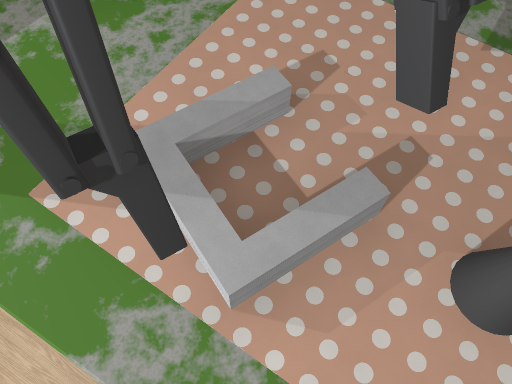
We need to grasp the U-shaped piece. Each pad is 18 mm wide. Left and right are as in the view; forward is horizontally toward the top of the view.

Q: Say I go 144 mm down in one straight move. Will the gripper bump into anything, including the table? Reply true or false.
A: true
